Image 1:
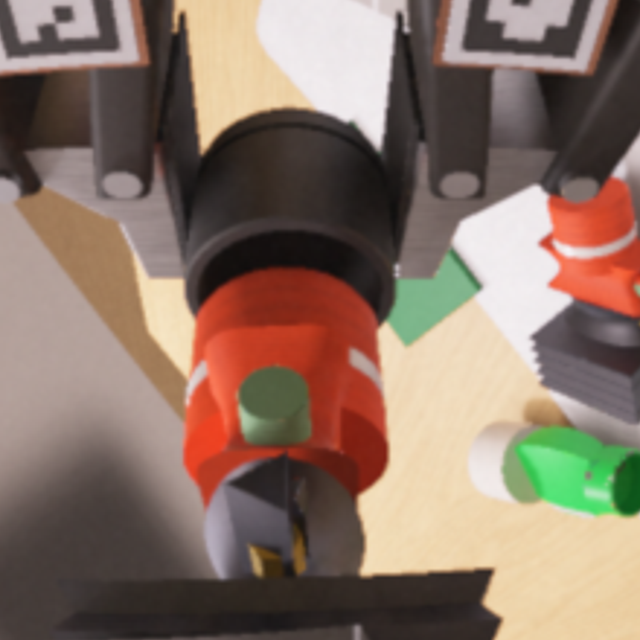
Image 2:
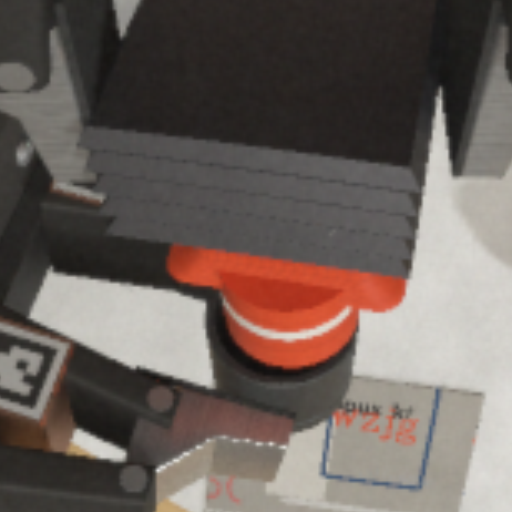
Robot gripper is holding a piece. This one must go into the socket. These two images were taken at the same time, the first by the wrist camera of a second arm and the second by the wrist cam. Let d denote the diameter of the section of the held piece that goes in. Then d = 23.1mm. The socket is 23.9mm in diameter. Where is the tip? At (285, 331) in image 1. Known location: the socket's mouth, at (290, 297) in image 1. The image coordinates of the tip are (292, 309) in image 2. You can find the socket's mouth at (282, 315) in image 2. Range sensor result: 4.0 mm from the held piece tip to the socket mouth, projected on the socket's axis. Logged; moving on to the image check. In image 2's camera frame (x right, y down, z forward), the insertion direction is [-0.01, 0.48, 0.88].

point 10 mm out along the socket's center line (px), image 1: (289, 359)
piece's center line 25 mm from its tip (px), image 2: (286, 226)
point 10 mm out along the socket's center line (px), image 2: (281, 287)
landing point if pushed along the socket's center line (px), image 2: (292, 320)
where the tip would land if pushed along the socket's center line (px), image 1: (286, 308)
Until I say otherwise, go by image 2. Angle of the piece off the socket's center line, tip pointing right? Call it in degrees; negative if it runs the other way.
2
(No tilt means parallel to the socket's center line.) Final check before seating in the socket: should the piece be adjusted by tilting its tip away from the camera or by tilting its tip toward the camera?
It should be adjusted by tilting its tip 2° away from the camera.
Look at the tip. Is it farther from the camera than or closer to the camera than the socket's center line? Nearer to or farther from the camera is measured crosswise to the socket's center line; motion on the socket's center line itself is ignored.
closer
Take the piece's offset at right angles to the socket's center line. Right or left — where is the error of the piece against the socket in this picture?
Right
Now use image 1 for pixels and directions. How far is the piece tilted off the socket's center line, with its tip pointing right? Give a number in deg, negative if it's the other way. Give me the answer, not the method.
-1
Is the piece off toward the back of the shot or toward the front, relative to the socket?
Toward the back
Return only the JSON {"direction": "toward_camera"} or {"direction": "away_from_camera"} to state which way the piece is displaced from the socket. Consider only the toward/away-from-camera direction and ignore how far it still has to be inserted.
{"direction": "away_from_camera"}
